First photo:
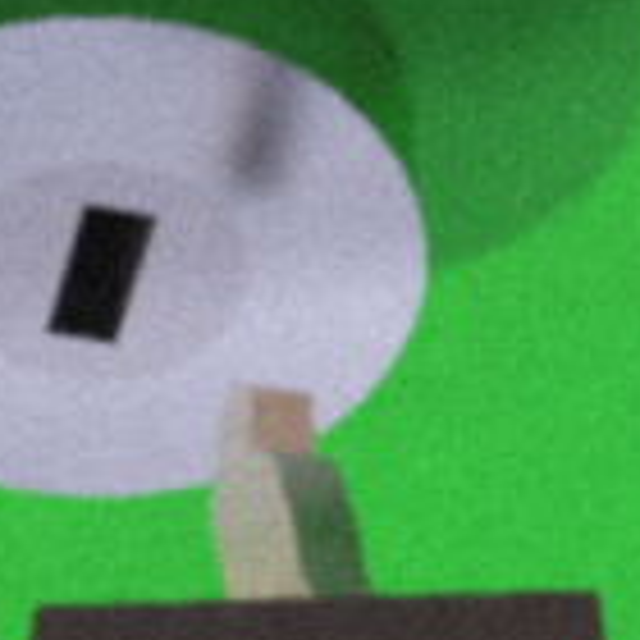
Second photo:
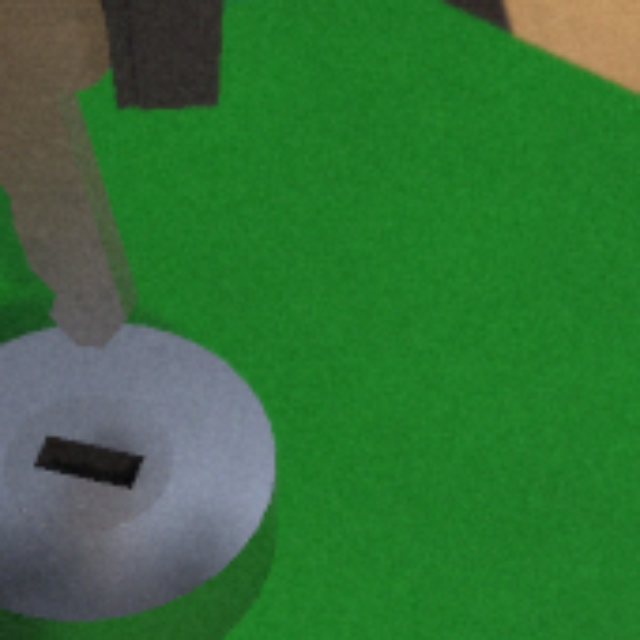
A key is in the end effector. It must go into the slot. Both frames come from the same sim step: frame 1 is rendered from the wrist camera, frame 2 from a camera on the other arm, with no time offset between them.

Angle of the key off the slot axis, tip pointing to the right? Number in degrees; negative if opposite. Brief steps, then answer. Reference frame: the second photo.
Tip at [97, 335]
20 mm back along its center line: [27, 125]
If it were straight, that would be at [73, 148]
The difference has a component of 42.5 px to the left
At about 14.02 px/mm, that's 42.5 / 14.02 = 3.0 mm
Its rear end leans asin(3.0 / 20) = 9° that way, so its tip points to the right
Final answer: 9

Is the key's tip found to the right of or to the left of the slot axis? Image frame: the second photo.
right

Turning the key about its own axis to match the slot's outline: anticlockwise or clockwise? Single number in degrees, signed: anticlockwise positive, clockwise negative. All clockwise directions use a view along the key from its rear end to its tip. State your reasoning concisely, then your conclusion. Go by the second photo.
Across its tip, its midline runs from [84, 334] to [110, 336]
Matched to the slot, that would run from [84, 335] to [111, 336]
So it's rolled about 2° clockwise
Final answer: 2

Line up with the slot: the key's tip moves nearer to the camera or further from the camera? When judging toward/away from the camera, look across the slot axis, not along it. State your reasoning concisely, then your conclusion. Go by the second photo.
The second photo: tip at [97, 335], slot at [88, 462]
The first photo: tip at [253, 405], slot at [100, 274]
Let g be the gap along the axis, d the offset away from the second photo's camera, and s the offset to the right in the second photo
s ≈ 2.1 mm
In the second photo it looks 9.8 mm out along the axis: 0.61 g + 0.79 d - 0.01 s = 9.8
In the first photo it looks 5.4 mm out along the axis: 0.7 g - 0.19 d + 0.69 s = 5.4
Solving: g = 7.5 mm, d = 6.7 mm
Final answer: nearer

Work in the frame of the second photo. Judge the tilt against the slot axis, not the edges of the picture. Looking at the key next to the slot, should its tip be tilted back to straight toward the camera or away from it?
Its tip should be tilted back away from the camera.

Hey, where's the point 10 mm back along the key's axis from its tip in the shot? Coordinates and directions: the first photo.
[294, 555]

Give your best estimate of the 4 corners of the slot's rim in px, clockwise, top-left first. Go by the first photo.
[84, 202], [158, 215], [116, 344], [44, 332]

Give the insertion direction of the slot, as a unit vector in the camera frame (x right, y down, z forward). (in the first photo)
[-0.08, -0.55, 0.83]

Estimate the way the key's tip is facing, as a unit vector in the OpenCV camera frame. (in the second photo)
[0.22, 0.72, 0.66]

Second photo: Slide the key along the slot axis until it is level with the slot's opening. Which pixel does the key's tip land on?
[105, 395]

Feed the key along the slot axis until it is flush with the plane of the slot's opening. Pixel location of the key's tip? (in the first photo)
[251, 284]
